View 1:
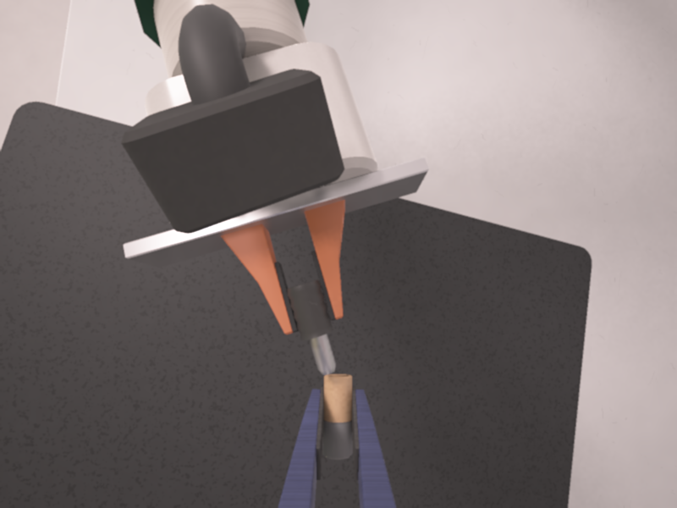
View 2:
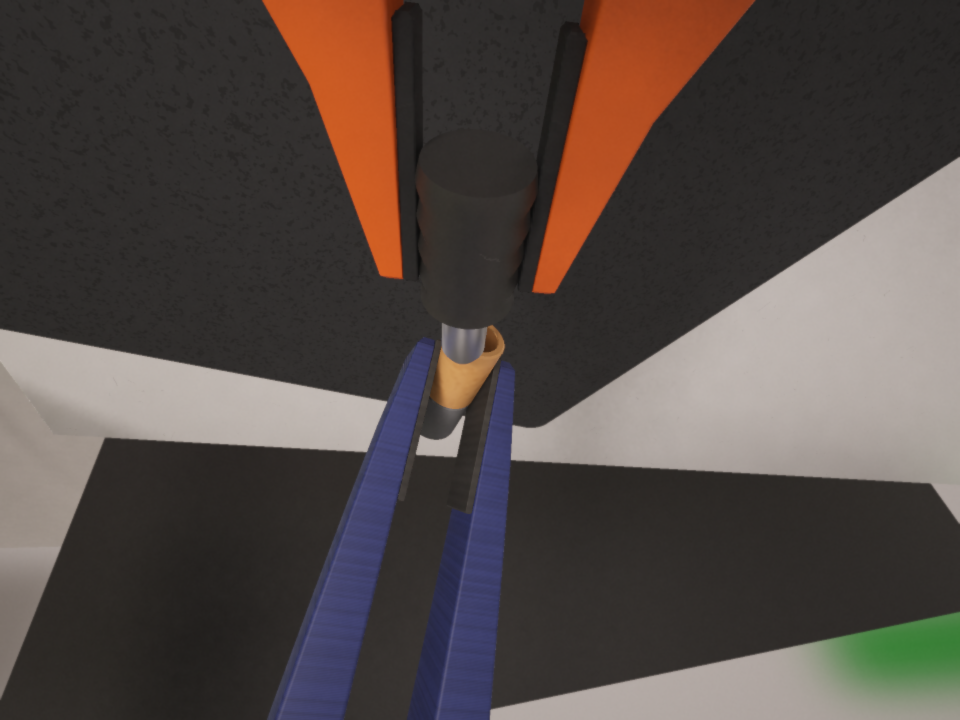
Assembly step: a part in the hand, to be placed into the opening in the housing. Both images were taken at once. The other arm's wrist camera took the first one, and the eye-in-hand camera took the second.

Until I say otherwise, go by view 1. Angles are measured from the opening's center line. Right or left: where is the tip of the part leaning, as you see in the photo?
right
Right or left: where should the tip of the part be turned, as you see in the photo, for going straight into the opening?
left
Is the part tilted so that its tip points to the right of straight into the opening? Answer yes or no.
yes
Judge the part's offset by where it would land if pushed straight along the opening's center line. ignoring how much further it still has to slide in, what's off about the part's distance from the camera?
it's too close
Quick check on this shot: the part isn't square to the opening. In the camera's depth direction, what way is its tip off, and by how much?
Away from the camera, 11°
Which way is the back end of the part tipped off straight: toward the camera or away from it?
The back end is tipped toward the camera.
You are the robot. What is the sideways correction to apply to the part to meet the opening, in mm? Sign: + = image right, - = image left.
+4 mm
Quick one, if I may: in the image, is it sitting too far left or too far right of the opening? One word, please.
left
